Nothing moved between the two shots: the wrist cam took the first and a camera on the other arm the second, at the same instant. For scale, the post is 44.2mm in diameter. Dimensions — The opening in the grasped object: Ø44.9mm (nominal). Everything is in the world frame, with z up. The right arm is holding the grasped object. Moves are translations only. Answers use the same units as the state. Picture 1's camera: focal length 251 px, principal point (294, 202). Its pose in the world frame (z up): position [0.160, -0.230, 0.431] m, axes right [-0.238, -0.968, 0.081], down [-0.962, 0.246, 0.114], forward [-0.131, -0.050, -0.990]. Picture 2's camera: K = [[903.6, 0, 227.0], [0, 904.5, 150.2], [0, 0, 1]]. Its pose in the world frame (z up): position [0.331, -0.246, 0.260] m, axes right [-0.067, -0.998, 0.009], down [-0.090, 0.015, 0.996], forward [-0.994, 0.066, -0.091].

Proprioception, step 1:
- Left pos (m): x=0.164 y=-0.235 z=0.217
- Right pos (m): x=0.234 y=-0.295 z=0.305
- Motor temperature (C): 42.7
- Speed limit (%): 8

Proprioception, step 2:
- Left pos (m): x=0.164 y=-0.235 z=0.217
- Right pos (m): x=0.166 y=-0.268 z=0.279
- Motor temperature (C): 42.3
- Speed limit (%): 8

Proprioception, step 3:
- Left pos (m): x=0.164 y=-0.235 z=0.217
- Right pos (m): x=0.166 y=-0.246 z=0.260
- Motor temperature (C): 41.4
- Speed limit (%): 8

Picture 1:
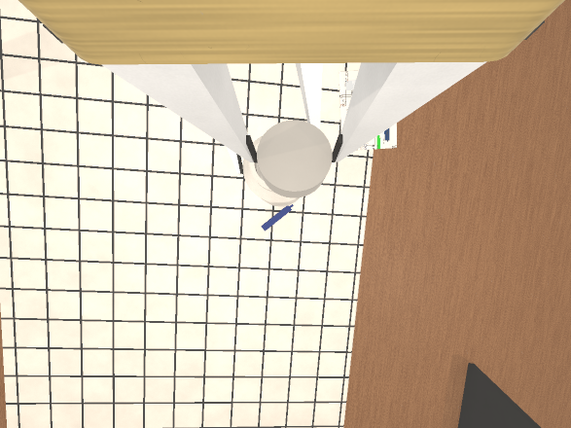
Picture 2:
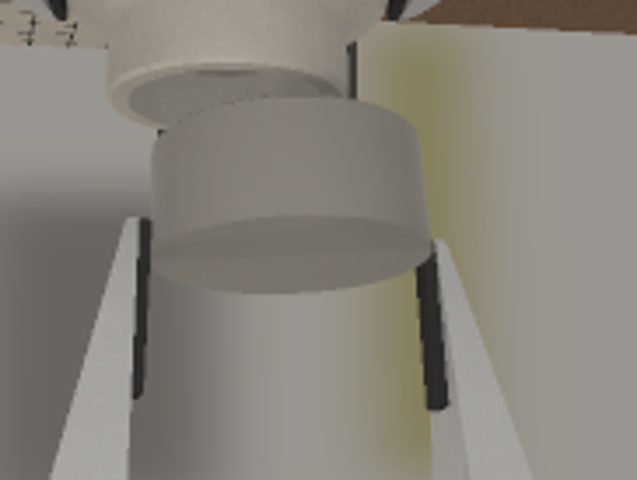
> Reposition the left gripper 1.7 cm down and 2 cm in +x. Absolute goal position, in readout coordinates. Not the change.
x=0.184 y=-0.235 z=0.200
